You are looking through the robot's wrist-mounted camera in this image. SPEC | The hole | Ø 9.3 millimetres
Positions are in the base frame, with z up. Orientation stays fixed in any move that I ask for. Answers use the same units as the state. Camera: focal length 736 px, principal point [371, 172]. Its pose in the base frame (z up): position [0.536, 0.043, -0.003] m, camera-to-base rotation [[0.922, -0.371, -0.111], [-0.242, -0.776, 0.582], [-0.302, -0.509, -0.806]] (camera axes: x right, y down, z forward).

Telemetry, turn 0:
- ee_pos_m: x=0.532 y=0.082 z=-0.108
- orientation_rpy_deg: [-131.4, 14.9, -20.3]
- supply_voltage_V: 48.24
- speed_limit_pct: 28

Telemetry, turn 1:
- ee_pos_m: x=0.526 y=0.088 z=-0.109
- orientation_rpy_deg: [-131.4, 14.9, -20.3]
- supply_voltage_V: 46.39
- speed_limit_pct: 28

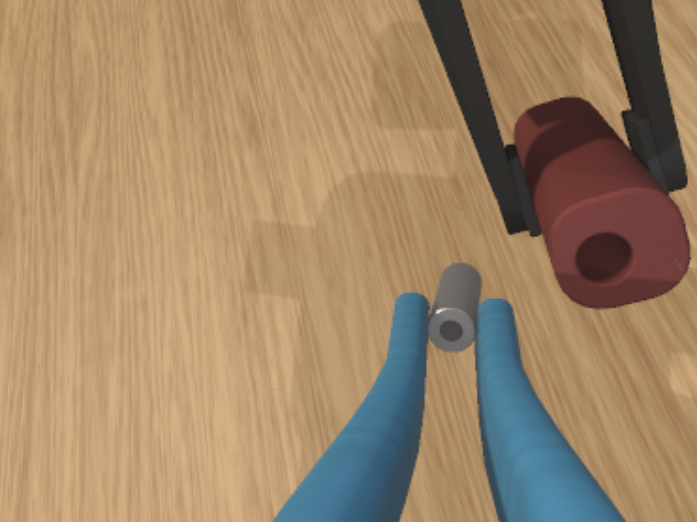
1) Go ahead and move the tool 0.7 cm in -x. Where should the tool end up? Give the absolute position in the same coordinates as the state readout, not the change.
x=0.519 y=0.088 z=-0.109

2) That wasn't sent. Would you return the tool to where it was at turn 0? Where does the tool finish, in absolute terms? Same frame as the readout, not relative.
x=0.532 y=0.082 z=-0.108
